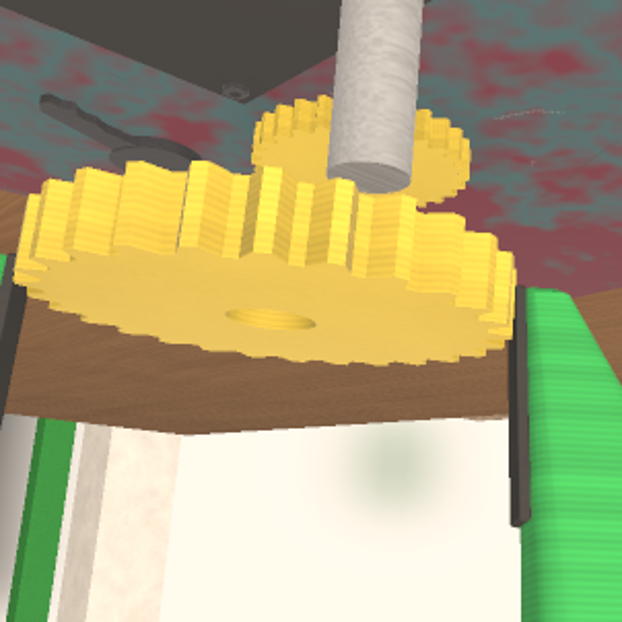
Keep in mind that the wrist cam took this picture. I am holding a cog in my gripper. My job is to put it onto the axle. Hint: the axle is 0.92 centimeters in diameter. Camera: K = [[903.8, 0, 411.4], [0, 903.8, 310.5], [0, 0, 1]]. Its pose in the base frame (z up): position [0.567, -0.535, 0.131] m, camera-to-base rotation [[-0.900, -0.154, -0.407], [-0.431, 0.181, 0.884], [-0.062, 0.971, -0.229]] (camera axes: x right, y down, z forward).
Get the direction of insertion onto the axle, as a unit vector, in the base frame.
[0.00, 0.00, -1.00]
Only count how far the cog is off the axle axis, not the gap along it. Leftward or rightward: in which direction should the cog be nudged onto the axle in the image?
Rightward
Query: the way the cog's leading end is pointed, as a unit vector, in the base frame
[-0.02, -0.01, -1.00]
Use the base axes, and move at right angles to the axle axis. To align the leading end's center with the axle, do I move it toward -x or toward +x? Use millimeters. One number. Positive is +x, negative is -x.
-8
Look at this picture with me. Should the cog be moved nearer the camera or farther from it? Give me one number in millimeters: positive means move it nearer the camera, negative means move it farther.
+2 mm
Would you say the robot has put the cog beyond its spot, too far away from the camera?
Yes
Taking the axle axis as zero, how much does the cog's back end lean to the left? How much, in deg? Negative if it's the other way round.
1
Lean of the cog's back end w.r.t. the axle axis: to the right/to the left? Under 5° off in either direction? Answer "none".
none
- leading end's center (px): [279, 254]
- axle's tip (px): [368, 178]
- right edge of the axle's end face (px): [410, 182]
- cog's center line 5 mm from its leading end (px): [273, 299]
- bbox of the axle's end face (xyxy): [326, 161, 410, 193]
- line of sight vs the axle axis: 69°
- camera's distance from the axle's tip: 9.9 cm
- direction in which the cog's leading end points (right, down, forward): [0.09, -0.97, 0.23]
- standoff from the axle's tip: 9 mm
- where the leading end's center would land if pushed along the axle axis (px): [287, 177]
